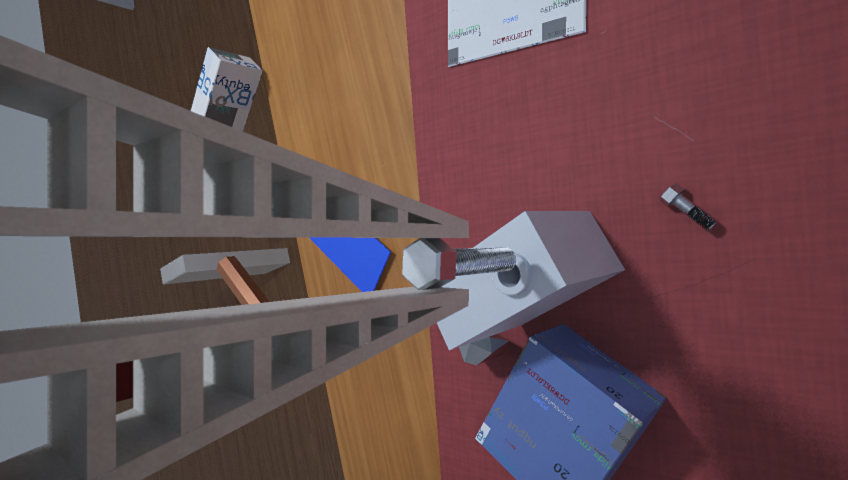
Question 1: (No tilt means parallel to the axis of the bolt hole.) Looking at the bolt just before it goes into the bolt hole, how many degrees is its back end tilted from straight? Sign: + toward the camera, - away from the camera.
+3°
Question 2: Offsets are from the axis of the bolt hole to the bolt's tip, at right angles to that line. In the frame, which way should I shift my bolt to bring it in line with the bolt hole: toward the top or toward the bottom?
bottom
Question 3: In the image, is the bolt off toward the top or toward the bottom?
Top
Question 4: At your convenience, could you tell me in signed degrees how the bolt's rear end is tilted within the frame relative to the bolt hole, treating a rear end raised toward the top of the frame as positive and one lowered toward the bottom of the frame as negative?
+2°
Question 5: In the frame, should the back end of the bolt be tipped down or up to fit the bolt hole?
down
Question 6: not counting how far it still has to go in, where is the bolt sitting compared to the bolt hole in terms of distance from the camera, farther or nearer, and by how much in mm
nearer, 4.7 mm
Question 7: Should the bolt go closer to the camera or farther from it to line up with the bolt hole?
Farther
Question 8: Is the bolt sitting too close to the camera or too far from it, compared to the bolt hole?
Too close
